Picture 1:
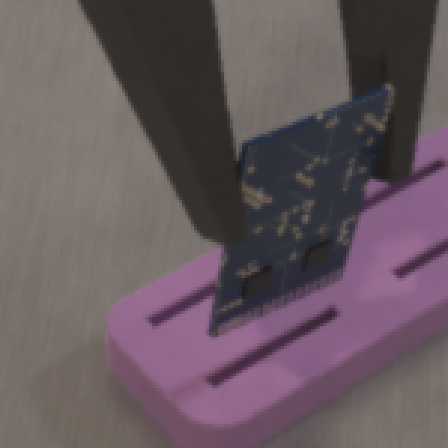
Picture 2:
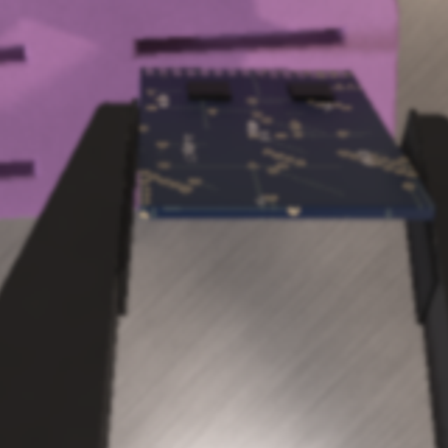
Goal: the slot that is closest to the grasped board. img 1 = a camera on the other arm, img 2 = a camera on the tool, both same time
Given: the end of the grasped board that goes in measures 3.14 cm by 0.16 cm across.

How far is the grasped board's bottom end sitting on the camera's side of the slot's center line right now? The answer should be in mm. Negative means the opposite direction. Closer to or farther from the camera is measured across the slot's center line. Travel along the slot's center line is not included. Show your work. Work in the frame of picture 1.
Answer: Picture 1: tip at (276, 306), slot at (274, 344)
Picture 2: tip at (246, 73), slot at (240, 42)
Let g be the gap along the axis, d the offset away from picture 1's camera, and s the offset to the right in picture 1
s ≈ -0.4 mm
In picture 1 it looks 7.5 mm out along the axis: 0.66 g + 0.75 d = 7.5
In picture 2 it looks -0.8 mm across the axis (right is positive): -0.87 d - 0.49 s = -0.8
Solving: g = 10.1 mm, d = 1.1 mm
Final answer: -1.1
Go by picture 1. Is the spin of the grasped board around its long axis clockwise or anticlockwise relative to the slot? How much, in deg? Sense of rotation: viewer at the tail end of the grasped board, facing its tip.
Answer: Clockwise, 4°
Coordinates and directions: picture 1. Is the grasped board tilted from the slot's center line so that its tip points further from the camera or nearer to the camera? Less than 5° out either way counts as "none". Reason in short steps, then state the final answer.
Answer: If it were straight, the grasped board would be seen about 43° from end-on
It's seen about 41° from end-on
Its tail end leans 43 - 41 = 2° nearer to the camera, so its tip points further from the camera
Final answer: none
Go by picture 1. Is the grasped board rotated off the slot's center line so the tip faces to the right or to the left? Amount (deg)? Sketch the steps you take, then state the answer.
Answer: Tip at (276, 306)
50 mm back along its center line: (320, 115)
If it were straight, that would be at (296, 104)
The difference has a component of 25.2 px to the right
At about 5.98 px/mm, that's 25.2 / 5.98 = 4.2 mm
Its tail end leans asin(4.2 / 50) = 5° that way, so its tip points to the left
Final answer: Left, 5°
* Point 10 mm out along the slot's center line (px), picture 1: (277, 311)
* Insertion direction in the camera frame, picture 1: [-0.08, 0.60, 0.80]
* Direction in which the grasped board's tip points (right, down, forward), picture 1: [-0.16, 0.56, 0.81]
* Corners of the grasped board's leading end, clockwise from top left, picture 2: (139, 66), (351, 69), (350, 80), (139, 76)
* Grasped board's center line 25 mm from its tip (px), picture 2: (263, 131)
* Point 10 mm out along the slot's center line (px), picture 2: (249, 65)
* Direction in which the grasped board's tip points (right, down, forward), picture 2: [-0.09, -0.25, 0.96]
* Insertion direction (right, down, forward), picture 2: [-0.13, -0.34, 0.93]
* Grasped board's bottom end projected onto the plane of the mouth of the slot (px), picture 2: (238, 49)
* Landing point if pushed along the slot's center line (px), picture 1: (272, 340)
